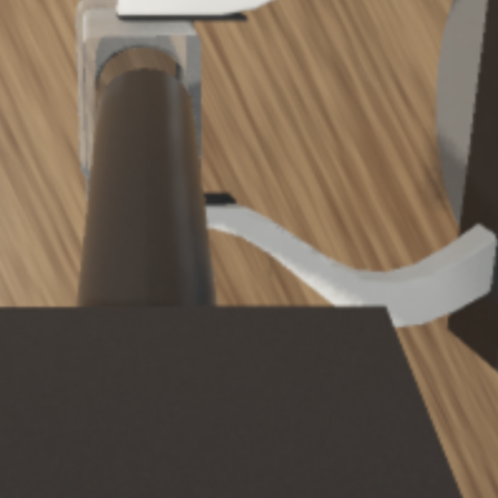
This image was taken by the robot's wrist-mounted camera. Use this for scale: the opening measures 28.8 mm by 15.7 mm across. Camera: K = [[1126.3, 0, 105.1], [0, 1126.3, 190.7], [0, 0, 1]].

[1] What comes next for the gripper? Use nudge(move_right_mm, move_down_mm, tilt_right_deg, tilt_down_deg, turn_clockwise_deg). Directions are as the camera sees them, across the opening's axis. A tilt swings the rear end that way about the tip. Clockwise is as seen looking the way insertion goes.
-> nudge(0.1, -0.1, 2, -6, 0)
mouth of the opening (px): [143, 132]
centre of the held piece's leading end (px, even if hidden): [145, 151]
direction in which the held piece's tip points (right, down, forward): [0.03, -0.40, 0.91]

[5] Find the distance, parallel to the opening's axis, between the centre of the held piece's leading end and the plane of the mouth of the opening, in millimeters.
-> Can't tell exactly from nearly end-on: probably 0 to 19 mm. A side view would settle it.
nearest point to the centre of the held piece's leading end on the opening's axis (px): [146, 150]
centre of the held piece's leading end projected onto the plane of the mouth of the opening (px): [142, 133]
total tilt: 7°
